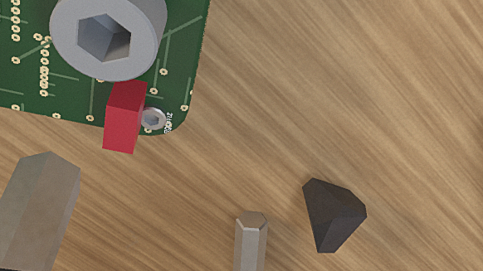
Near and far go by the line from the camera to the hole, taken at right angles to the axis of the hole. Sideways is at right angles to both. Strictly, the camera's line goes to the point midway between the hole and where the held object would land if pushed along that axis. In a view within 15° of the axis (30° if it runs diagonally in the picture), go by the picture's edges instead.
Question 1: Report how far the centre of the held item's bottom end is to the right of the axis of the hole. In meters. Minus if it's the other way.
0.0003
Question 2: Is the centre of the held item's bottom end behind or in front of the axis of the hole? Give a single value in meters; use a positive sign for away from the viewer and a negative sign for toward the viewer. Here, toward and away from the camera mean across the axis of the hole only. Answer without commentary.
0.0005
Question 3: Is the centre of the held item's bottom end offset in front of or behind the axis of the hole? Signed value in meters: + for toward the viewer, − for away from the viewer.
-0.0005
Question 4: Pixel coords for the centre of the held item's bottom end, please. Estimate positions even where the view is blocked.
(51, 172)
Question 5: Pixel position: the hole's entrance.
(103, 39)
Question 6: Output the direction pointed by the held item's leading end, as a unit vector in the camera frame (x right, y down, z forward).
[-0.09, -0.67, 0.73]
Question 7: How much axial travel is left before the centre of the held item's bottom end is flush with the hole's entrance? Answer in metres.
0.0279 m
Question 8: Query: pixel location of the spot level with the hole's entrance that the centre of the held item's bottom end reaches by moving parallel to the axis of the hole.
(104, 43)
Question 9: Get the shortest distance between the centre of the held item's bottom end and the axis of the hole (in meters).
0.0006
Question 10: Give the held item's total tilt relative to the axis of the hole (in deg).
0
